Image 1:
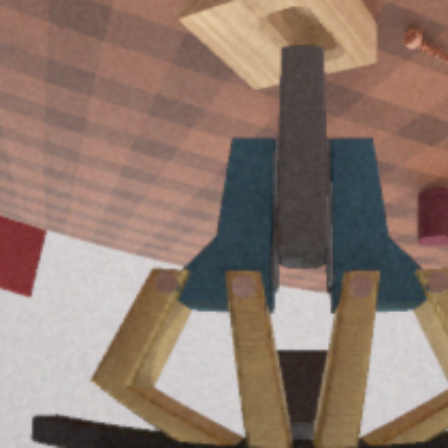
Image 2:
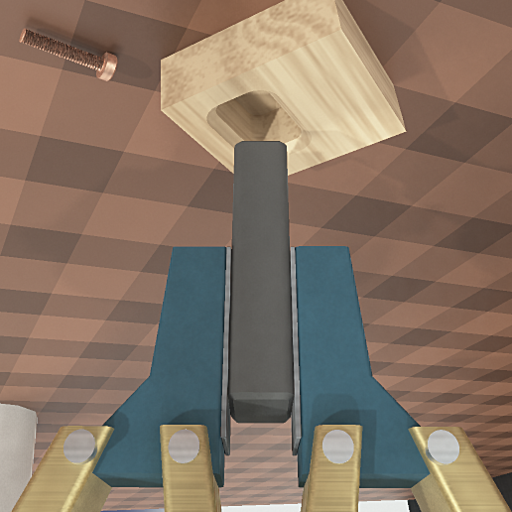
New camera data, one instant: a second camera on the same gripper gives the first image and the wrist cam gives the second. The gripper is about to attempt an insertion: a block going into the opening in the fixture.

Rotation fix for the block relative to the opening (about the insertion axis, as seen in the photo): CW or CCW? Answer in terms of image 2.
CCW
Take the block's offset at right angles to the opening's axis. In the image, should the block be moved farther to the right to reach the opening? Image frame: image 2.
Yes
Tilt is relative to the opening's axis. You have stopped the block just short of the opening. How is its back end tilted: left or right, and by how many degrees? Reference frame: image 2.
Left, 5°
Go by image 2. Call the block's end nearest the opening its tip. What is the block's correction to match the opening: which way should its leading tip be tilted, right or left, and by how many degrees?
Left, 5 degrees
